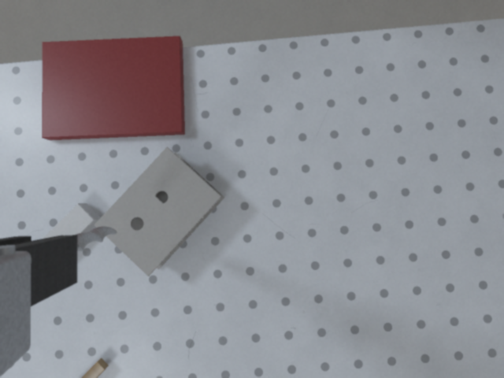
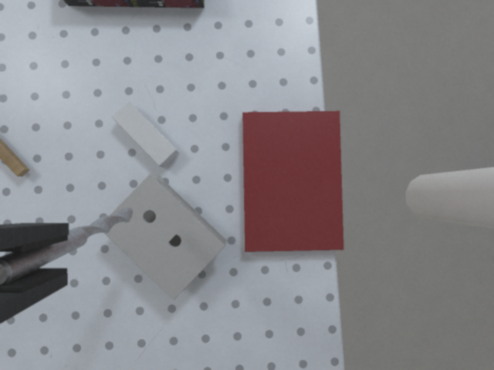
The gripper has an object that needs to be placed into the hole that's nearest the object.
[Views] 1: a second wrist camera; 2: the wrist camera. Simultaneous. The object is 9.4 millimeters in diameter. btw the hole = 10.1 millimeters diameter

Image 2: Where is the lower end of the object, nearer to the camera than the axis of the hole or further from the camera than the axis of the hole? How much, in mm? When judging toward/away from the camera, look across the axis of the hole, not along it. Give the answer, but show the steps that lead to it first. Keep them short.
Image 2: leading end at (129, 214), hole at (149, 216)
Image 1: leading end at (109, 230), hole at (137, 223)
Let g be the gap along the axis, d the offset away from image 2's camera, and s the offset downward in image 2
s ≈ -4.6 mm
In image 2 it looks 11.9 mm out along the axis: 0.34 g + 0.94 d + 0.03 s = 11.9
In image 1 it looks 16.8 mm out along the axis: 0.4 g - 0.06 d - 0.91 s = 16.8
Solving: g = 31.7 mm, d = 1.3 mm
=> 1.3 mm further
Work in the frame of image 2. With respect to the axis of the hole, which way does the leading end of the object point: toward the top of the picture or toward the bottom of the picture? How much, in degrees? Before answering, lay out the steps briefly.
Leading end at (129, 214)
50 mm back along its center line: (78, 236)
If it were straight, that would be at (84, 222)
The difference has a component of 13.4 px toward the bottom of the picture
At about 2.11 px/mm, that's 13.4 / 2.11 = 6.4 mm
Its rear end leans asin(6.4 / 50) = 7° that way, so its leading end points toward the top of the picture
=> 7° up
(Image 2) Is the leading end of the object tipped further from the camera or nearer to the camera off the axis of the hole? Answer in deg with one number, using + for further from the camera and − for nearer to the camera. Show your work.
If it were straight, the object would be seen about 23° from end-on
It's seen about 29° from end-on
Its rear end leans 29 - 23 = 6° further from the camera, so its leading end points nearer to the camera
=> -6
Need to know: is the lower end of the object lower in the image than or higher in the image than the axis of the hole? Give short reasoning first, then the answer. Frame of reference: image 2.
Leading end at (129, 214), hole at (149, 216)
Gap along the axis ≈ 31.4 mm
Pushed straight in, it lands at (146, 211)
Its miss has a component of 5.9 px toward the top of the picture
Scale that way ≈ 1.28 px/mm
Offset = 5.9 / 1.28 = 4.6 mm
=> higher
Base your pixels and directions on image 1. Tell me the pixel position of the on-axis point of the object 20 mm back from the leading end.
(96, 236)
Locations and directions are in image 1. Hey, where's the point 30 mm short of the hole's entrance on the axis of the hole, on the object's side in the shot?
(117, 227)
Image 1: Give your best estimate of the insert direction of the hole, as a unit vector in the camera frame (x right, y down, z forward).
[0.01, 0.06, 1.00]
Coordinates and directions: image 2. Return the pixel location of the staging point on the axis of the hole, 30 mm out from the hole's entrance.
(133, 220)
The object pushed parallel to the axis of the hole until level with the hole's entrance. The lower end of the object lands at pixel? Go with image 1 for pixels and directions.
(131, 226)
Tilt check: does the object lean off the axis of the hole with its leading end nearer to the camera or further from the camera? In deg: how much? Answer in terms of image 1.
8° further
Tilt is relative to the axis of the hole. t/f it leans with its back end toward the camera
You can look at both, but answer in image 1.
true
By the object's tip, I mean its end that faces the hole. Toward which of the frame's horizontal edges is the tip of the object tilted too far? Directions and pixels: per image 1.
Toward the top edge
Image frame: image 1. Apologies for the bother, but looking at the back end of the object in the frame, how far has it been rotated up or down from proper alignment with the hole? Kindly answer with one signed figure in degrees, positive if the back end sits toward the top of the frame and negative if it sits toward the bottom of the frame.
-4°
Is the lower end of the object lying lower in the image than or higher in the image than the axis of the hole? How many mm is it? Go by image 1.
1.7 mm lower
